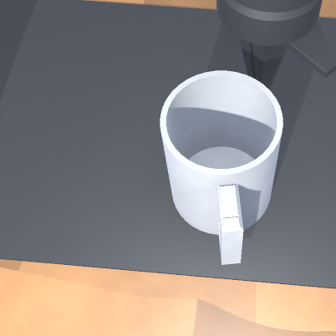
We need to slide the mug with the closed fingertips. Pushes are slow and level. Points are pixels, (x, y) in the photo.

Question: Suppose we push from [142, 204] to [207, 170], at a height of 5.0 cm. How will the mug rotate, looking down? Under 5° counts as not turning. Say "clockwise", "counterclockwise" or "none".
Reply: none
